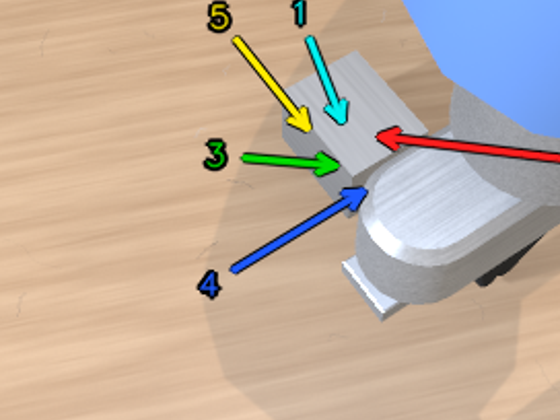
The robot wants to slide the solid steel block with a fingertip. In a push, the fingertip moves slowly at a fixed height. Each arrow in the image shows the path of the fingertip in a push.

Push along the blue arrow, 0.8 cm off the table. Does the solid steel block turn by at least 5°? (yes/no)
yes
